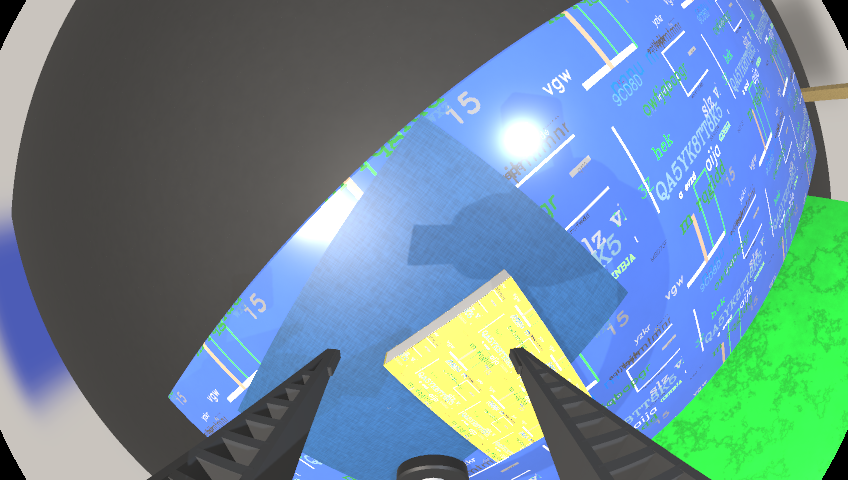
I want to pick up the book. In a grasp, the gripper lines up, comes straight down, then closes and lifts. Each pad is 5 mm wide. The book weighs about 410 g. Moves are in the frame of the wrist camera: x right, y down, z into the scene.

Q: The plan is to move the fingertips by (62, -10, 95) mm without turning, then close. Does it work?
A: No
